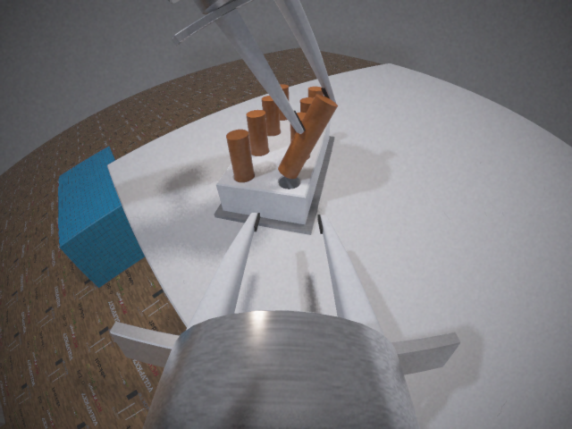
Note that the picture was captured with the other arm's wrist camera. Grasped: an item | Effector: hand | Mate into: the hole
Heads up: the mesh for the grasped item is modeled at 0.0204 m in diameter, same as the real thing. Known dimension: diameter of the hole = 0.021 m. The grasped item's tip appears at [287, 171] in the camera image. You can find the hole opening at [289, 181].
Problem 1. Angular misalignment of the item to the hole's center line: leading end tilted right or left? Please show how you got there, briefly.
Leading end at [287, 171]
50 mm back along its center line: [311, 127]
If it were straight, that would be at [285, 124]
The difference has a component of 26.2 px right
At about 1.18 px/mm, that's 26.2 / 1.18 = 22.2 mm
Its tail end leans asin(22.2 / 50) = 26° that way, so its leading end points left
Answer: Left
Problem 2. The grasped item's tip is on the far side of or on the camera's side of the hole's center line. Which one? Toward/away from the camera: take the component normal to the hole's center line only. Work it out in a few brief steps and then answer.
Leading end at [287, 171], hole at [289, 181]
Gap along the axis ≈ 6.1 mm
Pushed straight in, it lands at [288, 176]
Its miss has a component of 4.5 px away from the camera
Scale that way ≈ 0.65 px/mm
Offset = 4.5 / 0.65 = 6.9 mm
Answer: Far side
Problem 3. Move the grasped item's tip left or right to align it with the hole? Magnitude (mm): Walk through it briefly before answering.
Leading end at [287, 171], hole at [289, 181]
Gap along the axis ≈ 6.1 mm
Pushed straight in, it lands at [288, 176]
Its miss has a component of 1.4 px left
Scale that way ≈ 1.05 px/mm
Offset = 1.4 / 1.05 = 1.3 mm
Answer: 1.3 mm right
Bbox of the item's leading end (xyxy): [278, 165, 297, 178]
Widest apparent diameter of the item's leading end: 21 px
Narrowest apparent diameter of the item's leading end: 11 px
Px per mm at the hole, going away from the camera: 0.7
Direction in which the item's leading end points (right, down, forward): [-0.42, 0.68, 0.60]
